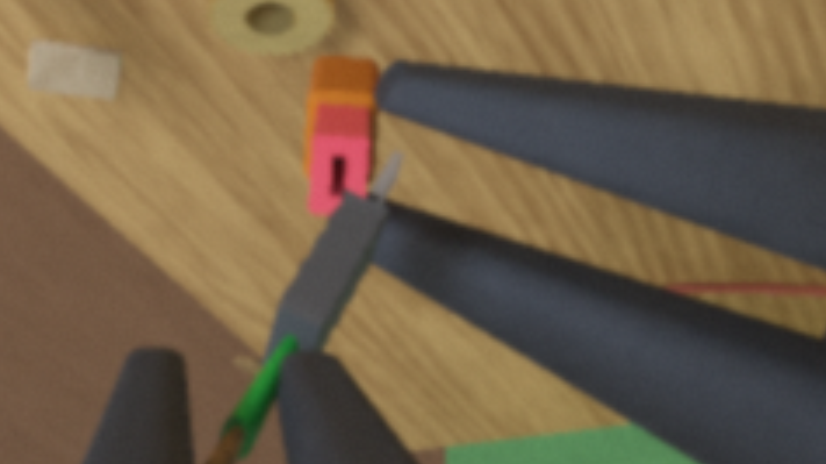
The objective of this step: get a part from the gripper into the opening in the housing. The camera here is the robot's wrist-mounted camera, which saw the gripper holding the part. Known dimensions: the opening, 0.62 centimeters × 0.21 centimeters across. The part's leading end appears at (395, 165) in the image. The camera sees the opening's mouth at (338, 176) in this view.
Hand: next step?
Tilt the part's tail end 21° to the right and 22° toward the viewer, pivoting on its tip. Roll it 14° anticlockwise, as seen from its tail end. Move the part 7.5 mm to the left and 5.9 mm away from the viewer. Then slide it straight in.

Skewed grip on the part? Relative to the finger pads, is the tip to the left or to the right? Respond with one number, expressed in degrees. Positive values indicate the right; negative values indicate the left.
29

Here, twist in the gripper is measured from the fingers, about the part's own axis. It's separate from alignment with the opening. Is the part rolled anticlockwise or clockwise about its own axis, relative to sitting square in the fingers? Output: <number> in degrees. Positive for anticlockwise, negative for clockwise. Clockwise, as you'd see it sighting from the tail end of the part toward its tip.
-5

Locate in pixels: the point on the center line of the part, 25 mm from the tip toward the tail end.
(319, 295)

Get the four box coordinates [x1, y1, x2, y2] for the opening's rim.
[329, 155, 347, 197]

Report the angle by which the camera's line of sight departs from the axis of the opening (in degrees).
21

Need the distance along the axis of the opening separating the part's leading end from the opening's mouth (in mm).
10.6

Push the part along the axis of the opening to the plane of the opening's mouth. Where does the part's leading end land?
(394, 138)
